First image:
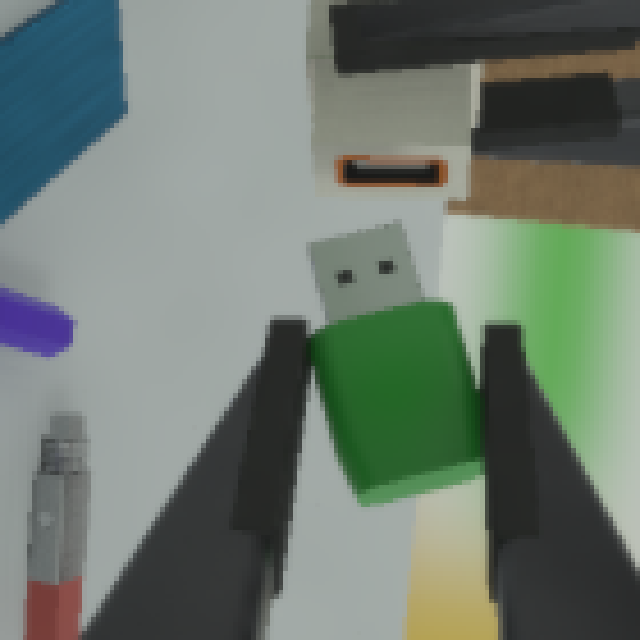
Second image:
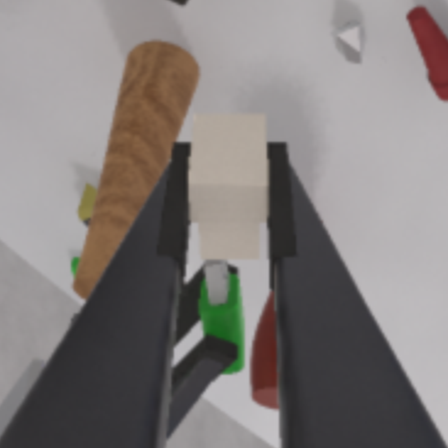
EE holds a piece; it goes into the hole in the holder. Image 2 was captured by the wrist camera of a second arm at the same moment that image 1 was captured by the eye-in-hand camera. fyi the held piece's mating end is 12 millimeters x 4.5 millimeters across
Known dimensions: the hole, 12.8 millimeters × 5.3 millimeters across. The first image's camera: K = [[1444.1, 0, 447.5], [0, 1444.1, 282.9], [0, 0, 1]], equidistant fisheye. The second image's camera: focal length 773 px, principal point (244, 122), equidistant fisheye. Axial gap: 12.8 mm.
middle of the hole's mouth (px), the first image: (391, 172)
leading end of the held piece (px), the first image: (354, 239)
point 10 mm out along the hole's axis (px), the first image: (388, 237)
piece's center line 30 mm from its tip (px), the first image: (418, 462)
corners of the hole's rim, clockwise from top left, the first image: (342, 160), (440, 162), (439, 184), (343, 182)
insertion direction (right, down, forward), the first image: [0.01, -0.88, 0.48]
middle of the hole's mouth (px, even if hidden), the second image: (230, 226)
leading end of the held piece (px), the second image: (214, 251)
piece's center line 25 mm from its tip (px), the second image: (225, 332)
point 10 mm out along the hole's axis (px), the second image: (230, 255)
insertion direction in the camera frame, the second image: [0.00, -0.79, -0.61]
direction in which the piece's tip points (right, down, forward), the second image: [-0.10, -0.93, -0.36]
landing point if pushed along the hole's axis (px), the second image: (212, 214)
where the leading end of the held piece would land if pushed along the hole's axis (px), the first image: (359, 153)

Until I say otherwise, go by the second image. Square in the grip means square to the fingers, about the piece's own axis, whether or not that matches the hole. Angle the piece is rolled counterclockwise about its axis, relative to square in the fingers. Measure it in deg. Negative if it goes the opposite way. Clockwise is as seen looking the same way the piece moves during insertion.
-0.8

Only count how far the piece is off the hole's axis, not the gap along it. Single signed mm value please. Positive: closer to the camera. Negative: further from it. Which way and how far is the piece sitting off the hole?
-4.3

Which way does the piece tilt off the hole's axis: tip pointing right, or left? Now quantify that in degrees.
left, 4.8 deg

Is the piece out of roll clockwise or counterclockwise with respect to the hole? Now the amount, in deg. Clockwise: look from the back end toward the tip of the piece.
0.0 deg

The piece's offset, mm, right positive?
-4.0 mm

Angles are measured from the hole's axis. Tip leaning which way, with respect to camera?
Away from the camera.

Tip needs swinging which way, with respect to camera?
Toward the camera.

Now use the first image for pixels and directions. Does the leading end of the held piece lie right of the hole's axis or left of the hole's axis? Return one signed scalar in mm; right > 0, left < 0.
-4.3

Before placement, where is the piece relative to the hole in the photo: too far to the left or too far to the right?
It's too far to the left.
